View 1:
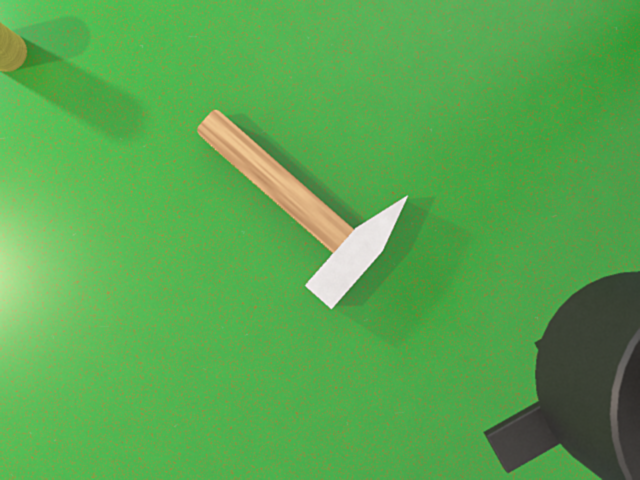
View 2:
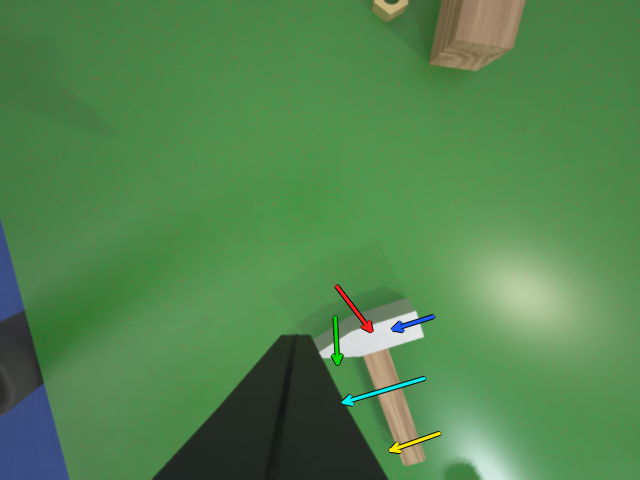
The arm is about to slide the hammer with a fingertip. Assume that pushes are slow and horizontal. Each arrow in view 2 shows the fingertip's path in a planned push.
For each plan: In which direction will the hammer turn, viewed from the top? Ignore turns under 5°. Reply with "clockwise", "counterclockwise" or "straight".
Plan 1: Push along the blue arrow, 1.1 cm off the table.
straight
